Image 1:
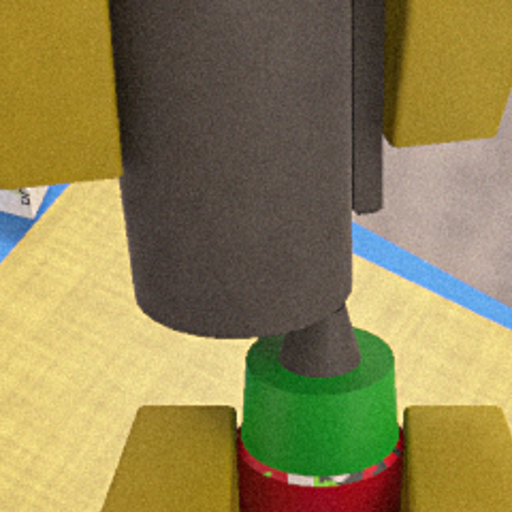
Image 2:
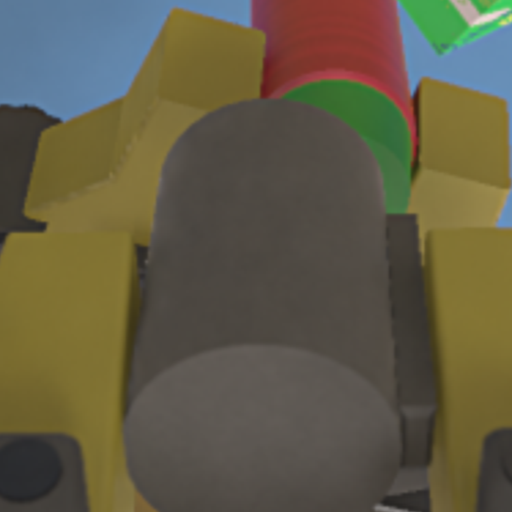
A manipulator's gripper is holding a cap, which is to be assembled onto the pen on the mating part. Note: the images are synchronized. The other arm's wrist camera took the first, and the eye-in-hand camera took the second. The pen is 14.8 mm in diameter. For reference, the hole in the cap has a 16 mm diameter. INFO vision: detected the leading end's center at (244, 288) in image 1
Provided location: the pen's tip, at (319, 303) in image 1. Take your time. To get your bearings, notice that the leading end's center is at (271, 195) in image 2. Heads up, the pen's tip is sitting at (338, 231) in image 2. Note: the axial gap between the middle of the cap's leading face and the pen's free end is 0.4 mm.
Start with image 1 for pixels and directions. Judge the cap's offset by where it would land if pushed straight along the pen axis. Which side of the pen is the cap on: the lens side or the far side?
the far side
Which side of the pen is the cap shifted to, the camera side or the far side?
The far side, 2.3 mm.
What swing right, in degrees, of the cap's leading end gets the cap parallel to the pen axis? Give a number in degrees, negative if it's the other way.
-1
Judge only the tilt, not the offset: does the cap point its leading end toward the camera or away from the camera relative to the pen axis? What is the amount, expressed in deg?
0°
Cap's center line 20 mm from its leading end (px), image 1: (227, 50)
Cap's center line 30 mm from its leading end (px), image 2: (262, 440)
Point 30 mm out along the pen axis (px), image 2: (354, 476)
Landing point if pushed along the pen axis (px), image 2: (271, 193)
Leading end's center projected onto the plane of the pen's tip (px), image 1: (244, 292)
